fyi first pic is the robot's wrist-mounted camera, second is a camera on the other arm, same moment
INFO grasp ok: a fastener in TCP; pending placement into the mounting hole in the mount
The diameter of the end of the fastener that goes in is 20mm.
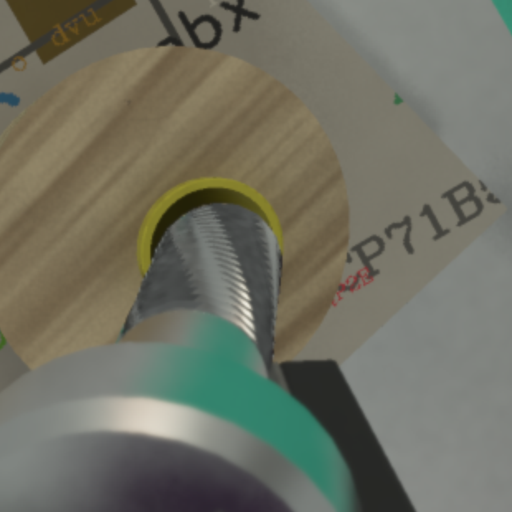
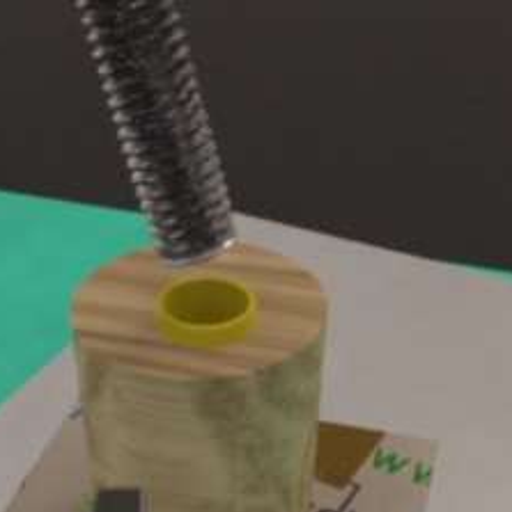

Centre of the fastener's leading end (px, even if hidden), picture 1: [218, 261]
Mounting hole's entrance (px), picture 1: [212, 249]
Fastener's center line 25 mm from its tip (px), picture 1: [207, 302]
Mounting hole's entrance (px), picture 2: [206, 301]
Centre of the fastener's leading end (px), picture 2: [198, 248]
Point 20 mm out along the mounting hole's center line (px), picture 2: [204, 223]
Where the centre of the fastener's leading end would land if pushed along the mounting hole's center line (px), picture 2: [199, 300]
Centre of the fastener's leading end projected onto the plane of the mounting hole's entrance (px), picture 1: [203, 255]
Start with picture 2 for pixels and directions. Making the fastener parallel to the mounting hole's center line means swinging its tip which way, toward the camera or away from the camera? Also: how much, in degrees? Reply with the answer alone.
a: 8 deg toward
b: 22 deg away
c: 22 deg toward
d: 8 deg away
d
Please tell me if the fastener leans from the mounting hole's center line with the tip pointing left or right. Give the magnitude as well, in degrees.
Right, 15 deg
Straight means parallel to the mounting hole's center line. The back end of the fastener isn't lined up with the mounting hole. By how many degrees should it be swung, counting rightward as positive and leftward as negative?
+15°
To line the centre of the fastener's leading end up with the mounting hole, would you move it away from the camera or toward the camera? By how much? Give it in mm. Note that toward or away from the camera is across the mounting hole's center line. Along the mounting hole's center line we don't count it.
Toward, 1 mm
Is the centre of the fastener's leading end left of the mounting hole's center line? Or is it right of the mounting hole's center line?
Left
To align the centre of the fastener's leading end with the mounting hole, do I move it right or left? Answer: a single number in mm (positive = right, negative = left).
+2
